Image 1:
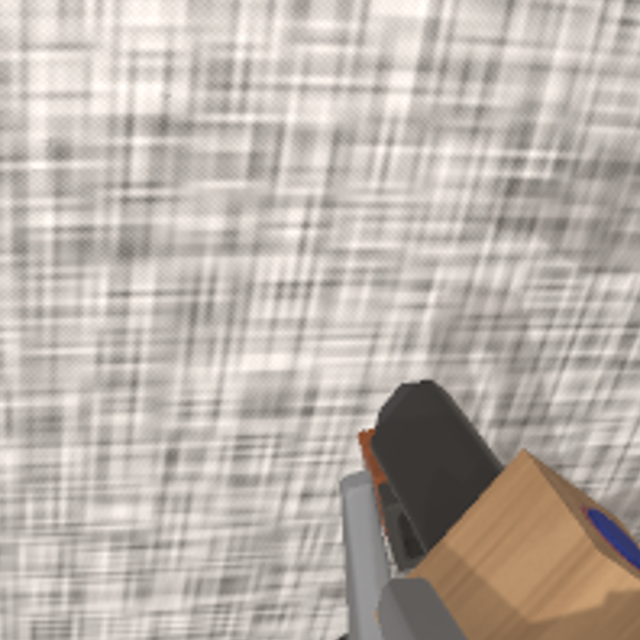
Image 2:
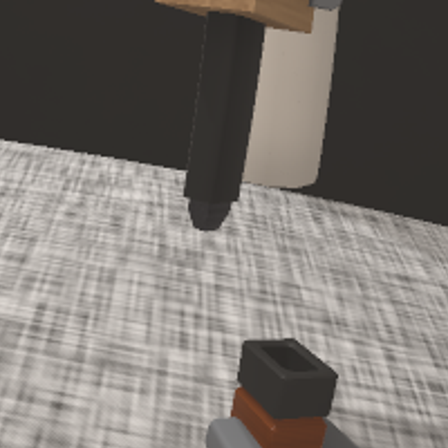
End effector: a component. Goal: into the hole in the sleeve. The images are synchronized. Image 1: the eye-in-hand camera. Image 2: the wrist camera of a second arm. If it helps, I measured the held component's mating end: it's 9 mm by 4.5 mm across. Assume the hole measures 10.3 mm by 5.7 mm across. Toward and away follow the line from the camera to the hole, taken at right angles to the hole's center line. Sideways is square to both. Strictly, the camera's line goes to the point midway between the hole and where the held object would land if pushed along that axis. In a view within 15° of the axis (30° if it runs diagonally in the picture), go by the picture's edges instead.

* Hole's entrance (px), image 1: (420, 533)
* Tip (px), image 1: (396, 400)
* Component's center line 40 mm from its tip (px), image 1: (507, 579)
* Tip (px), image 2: (205, 228)
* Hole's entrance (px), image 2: (289, 355)
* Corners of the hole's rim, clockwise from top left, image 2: (258, 343), (290, 342), (322, 368), (289, 370)
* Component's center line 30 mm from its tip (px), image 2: (232, 61)
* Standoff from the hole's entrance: 10.7 mm
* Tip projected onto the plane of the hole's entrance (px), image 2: (199, 286)
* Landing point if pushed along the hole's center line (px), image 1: (378, 363)
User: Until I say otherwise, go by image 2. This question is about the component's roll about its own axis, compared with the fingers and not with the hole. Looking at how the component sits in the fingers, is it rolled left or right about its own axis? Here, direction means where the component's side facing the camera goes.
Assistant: Left
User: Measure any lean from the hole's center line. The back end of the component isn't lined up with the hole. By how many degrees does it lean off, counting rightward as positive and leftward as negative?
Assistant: +4.4°
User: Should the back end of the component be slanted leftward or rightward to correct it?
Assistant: It should be slanted leftward.
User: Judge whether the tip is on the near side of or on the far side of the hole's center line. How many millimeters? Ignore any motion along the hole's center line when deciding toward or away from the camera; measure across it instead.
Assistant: Far side, 28.8 mm
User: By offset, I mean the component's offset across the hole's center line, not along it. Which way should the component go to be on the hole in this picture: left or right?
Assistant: right
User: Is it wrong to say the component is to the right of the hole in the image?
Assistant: Yes
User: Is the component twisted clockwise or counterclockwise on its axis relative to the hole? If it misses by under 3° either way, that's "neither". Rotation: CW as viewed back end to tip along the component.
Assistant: Clockwise
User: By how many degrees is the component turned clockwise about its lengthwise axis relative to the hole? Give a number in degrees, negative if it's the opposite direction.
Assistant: 52.9
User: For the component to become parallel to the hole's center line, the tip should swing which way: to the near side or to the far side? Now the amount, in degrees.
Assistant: Far side, 2.2°
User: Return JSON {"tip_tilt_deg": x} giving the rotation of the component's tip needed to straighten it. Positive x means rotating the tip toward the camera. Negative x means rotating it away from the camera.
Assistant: {"tip_tilt_deg": -2.2}
